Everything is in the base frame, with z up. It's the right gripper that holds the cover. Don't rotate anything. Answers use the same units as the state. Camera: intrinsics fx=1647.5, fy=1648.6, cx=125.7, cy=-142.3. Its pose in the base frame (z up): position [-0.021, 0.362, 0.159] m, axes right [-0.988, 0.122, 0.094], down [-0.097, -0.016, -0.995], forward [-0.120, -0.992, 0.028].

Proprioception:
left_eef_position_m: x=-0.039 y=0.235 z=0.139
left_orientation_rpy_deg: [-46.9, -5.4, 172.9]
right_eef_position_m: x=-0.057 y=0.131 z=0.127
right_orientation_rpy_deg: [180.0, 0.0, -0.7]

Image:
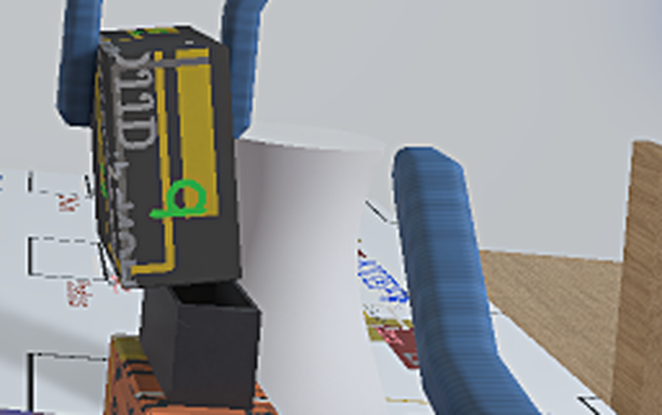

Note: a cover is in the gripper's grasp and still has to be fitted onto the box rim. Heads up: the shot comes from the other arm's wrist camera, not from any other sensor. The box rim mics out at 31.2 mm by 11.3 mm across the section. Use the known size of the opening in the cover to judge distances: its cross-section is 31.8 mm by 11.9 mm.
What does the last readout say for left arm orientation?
[-46.9, -5.4, 172.9]
